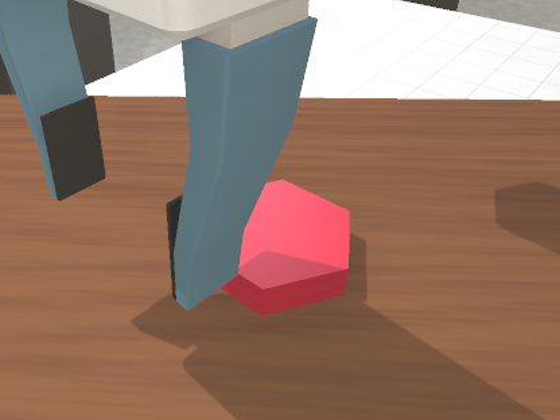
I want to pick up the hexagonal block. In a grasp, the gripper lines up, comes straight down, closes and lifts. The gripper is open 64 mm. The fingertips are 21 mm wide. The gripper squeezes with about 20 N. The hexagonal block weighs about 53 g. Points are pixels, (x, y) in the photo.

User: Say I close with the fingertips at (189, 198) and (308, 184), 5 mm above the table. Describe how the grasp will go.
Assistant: A finger catches its edge, and pushes it aside.
